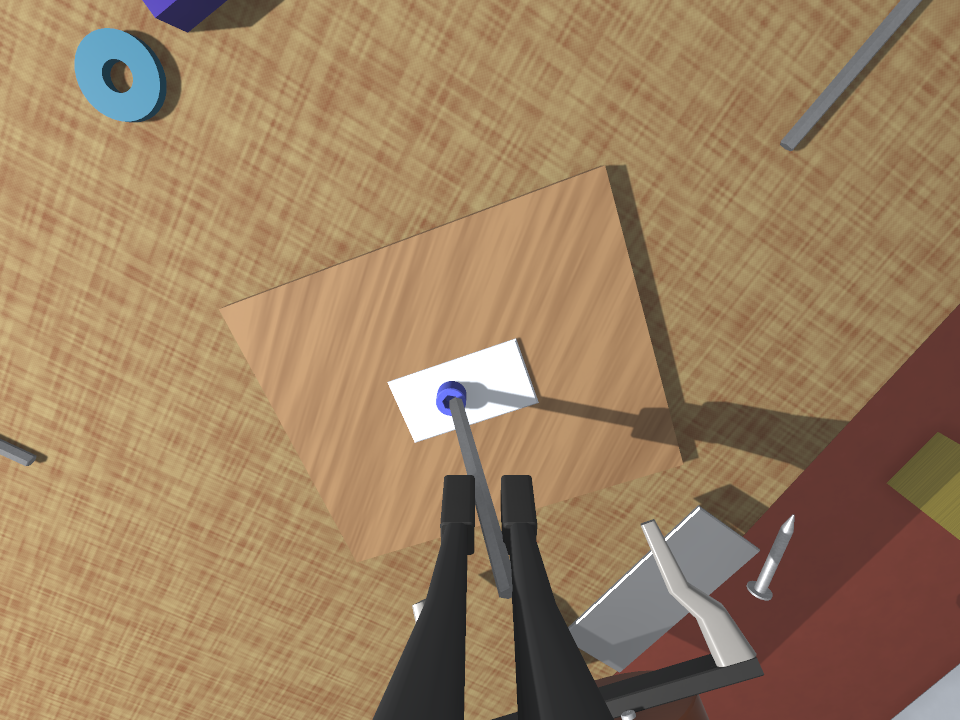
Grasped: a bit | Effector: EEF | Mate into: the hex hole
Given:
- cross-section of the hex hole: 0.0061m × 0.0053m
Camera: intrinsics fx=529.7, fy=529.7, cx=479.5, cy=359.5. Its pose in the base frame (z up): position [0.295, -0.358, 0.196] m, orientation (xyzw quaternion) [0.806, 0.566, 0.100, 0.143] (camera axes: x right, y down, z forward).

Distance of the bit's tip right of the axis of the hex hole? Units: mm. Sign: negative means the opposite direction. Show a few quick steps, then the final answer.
Tip at (455, 402), hex hole at (450, 402)
Gap along the axis ≈ 0.8 mm
Pushed straight in, it lands at (455, 401)
Its miss has a component of 4.5 px right
Scale that way ≈ 2.69 px/mm
Offset = 4.5 / 2.69 = 1.7 mm
So: 1.7
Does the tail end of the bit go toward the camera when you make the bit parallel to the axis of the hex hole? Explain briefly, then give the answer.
Tip at (455, 402)
50 mm back along its center line: (484, 505)
If it were straight, that would be at (447, 476)
The difference has a component of 30.2 px away from the camera
At about 2.97 px/mm, that's 30.2 / 2.97 = 10.2 mm
Its tail end leans asin(10.2 / 50) = 12° that way, so its tip points toward the camera
So: Yes
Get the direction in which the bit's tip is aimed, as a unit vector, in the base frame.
[-0.29, -0.12, -0.95]
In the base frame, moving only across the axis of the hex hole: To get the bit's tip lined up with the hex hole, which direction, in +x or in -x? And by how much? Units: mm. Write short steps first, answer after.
Move right ≈ -1.7 mm, along [0.45, 0.89, 0.00]
Move away from the camera ≈ 0.7 mm, along [0.89, -0.45, 0.00]
x: -1.7 × 0.45 + 0.7 × 0.89 = -0.1 mm
So: 0.1 mm -x
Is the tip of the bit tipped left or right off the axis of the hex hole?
Left
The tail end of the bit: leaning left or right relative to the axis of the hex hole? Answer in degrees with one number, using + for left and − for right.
-14
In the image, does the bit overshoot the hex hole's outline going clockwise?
Yes.
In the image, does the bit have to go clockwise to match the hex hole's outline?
No.
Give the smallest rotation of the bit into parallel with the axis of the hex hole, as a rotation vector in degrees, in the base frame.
[7, -17, 0]
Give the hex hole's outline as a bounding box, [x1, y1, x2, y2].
[443, 395, 458, 409]
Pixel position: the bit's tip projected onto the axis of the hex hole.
(450, 403)
